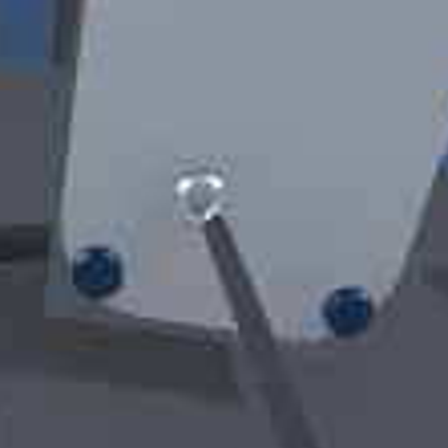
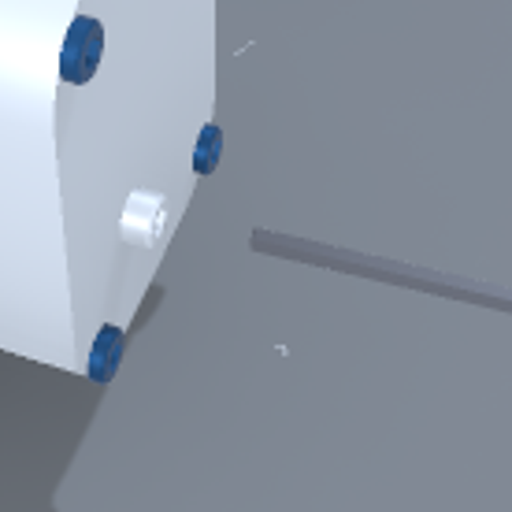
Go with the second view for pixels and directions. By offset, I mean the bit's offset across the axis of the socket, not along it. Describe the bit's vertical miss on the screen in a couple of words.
Too far up
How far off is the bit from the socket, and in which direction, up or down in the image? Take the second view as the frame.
1.1 mm up
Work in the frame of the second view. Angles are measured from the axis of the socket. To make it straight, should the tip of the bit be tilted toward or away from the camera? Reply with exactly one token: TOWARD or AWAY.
AWAY
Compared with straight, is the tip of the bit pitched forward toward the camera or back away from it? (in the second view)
The tip is pitched forward toward the camera.
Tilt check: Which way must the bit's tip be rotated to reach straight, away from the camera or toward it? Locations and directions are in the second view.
The tip must be rotated 2° away from the camera.
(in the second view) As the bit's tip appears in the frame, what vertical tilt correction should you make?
Tip tilted up
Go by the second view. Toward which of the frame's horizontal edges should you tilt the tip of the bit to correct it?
Toward the top edge
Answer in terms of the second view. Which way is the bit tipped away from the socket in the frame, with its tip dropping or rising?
dropping
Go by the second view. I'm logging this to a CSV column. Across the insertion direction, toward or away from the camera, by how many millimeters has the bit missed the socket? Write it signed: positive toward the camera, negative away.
0.8
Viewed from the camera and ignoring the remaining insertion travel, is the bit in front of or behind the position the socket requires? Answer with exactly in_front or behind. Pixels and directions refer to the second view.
in_front
